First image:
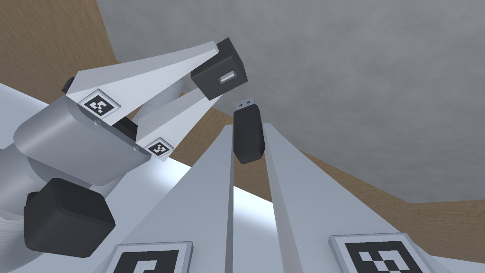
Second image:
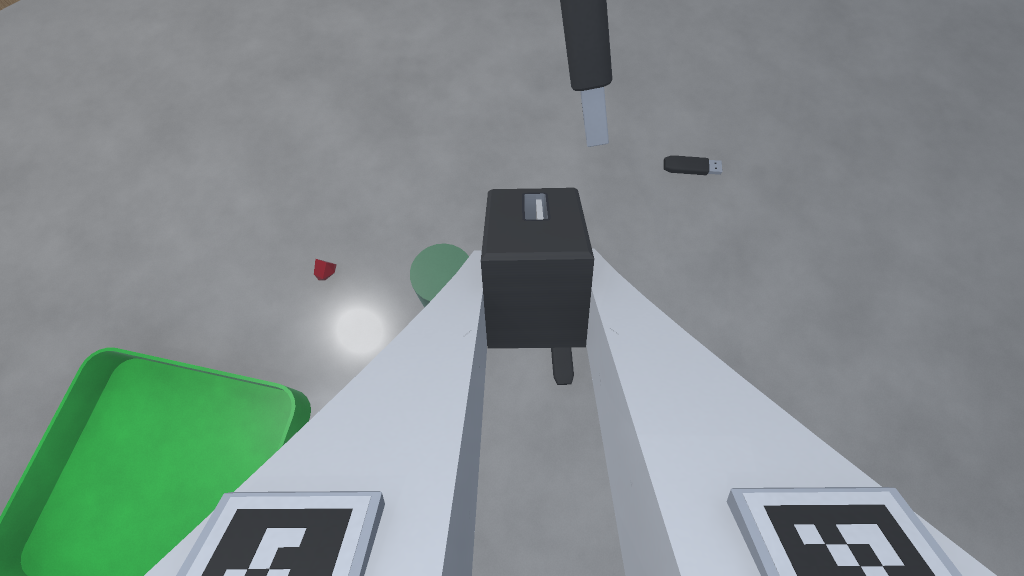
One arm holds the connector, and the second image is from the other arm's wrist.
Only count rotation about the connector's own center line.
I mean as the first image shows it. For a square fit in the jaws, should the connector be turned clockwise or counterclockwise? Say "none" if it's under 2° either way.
Clockwise
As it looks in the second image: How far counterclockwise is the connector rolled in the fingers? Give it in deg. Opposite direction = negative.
+22
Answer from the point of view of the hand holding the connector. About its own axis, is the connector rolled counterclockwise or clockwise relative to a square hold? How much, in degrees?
22° counterclockwise
